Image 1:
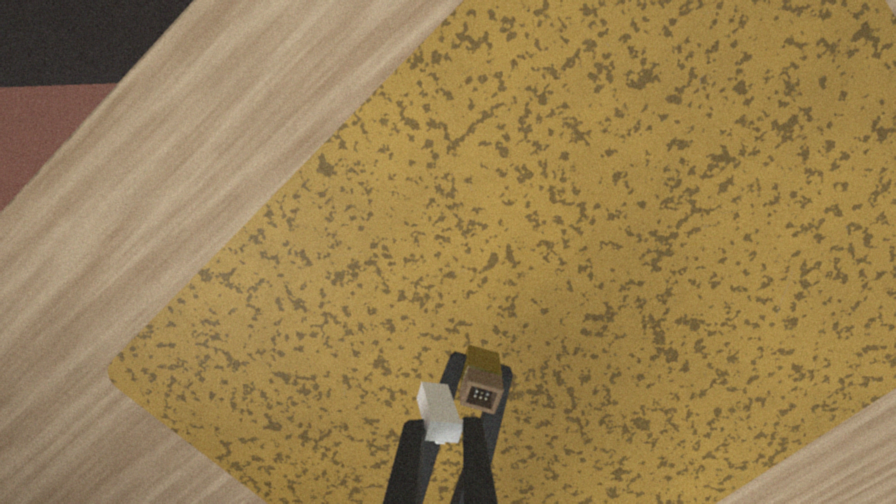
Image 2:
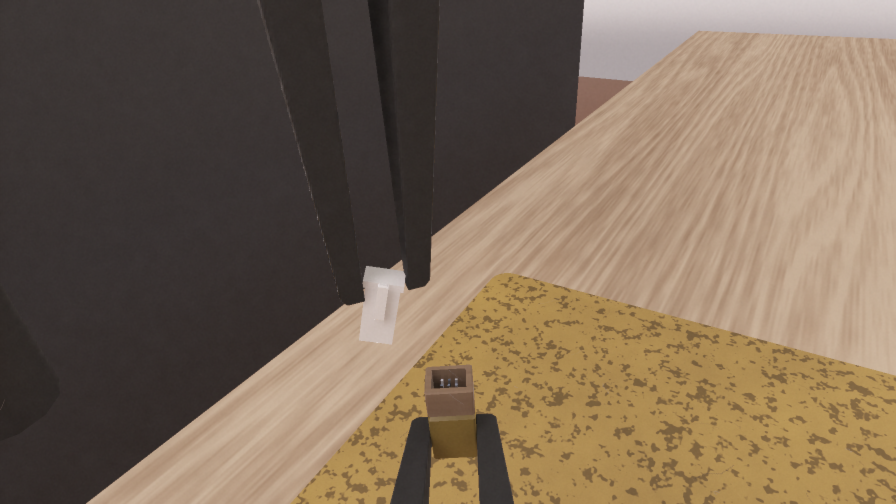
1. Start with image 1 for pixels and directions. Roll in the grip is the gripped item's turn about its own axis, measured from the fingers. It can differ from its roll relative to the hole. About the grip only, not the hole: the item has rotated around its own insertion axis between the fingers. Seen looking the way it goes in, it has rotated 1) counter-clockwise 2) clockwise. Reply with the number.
2

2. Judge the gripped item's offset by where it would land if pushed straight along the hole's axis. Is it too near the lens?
Yes

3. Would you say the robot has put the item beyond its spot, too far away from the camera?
No

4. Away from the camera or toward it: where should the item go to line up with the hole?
Away from it

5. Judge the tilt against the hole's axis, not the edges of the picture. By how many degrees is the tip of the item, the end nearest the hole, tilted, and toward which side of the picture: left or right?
14° to the left

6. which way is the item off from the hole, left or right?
left

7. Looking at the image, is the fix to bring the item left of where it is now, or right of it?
The fix is to bring it right.

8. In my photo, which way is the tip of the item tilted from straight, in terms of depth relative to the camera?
Toward the camera

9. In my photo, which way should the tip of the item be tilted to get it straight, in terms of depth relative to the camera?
Away from the camera

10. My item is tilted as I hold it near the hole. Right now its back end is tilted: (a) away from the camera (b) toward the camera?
a
